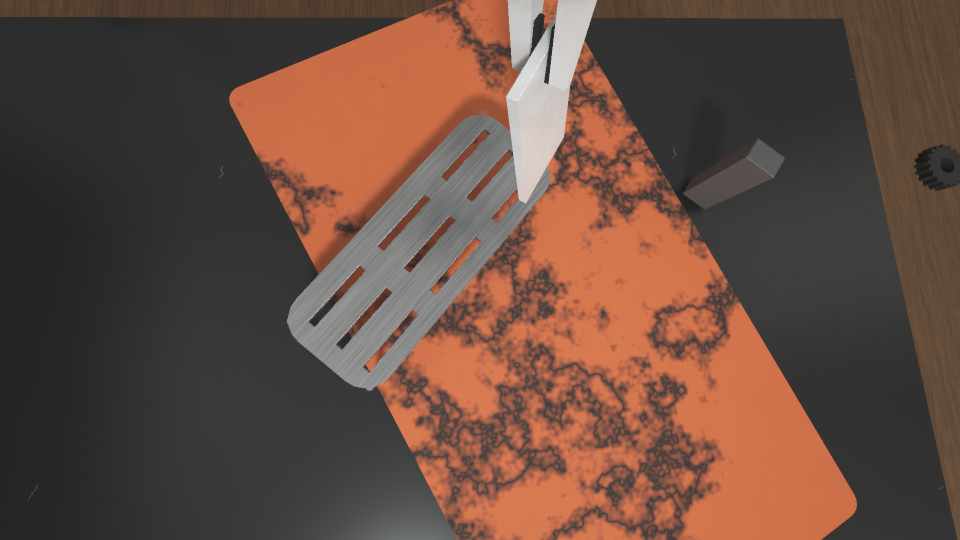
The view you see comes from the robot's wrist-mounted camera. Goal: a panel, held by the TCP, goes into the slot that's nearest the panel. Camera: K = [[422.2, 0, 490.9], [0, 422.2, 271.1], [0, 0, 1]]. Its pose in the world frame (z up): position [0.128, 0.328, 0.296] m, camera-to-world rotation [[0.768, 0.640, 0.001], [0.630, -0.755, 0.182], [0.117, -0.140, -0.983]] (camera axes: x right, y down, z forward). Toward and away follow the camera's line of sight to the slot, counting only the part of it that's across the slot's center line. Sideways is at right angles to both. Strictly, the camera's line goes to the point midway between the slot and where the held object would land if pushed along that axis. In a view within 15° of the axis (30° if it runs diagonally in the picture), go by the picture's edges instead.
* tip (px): (541, 168)
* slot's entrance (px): (515, 195)
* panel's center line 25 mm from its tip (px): (542, 146)
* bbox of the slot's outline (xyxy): [491, 169, 538, 222]
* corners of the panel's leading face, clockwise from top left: (557, 133), (563, 137), (525, 203), (518, 200)
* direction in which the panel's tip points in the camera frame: [0.11, 0.19, 0.98]
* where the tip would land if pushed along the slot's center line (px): (525, 194)

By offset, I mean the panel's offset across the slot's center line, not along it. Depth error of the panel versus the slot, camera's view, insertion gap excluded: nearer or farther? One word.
farther

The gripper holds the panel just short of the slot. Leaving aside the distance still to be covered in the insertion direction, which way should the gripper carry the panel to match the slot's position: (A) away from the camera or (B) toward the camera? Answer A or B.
B

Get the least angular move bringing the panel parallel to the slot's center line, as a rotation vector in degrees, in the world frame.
[-6, 12, 0]

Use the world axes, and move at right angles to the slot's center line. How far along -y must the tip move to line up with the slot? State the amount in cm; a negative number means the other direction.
0.46

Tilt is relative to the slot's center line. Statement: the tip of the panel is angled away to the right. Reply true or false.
true

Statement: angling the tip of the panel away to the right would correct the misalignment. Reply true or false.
false

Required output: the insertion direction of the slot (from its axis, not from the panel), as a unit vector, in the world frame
[0.00, 0.00, -1.00]

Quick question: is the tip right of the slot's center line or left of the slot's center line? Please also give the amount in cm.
0.53 cm right

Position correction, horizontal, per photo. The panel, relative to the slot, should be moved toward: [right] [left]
Left

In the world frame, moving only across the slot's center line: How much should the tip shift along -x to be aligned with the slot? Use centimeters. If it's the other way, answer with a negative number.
0.46

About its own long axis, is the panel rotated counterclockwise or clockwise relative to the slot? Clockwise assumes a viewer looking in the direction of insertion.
counterclockwise
